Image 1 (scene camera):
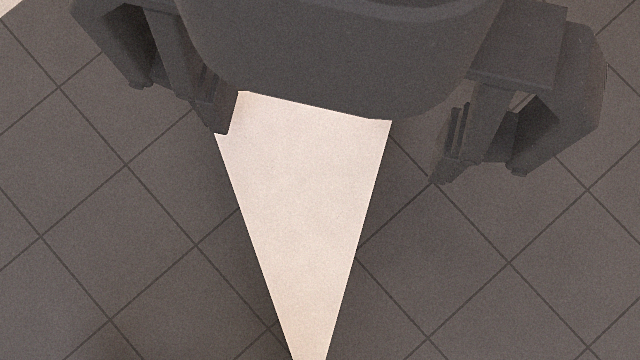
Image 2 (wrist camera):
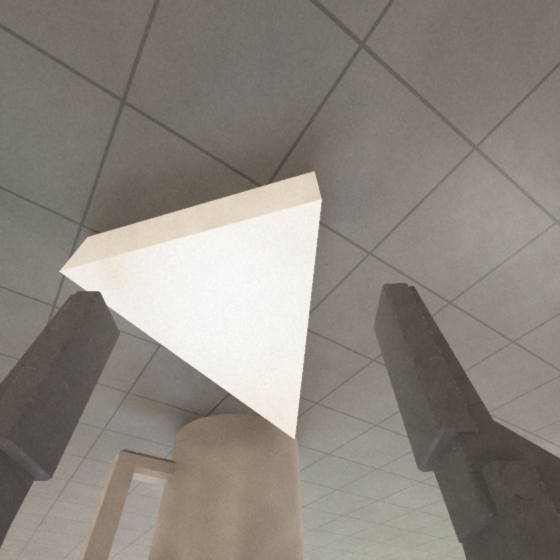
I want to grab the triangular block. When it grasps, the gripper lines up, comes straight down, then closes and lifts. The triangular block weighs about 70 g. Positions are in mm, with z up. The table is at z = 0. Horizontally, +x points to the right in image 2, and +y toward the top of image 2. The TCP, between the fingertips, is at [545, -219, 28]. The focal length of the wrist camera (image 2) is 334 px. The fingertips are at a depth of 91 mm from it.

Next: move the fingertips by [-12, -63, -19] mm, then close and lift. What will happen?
It's held firmly, and lifts cleanly.
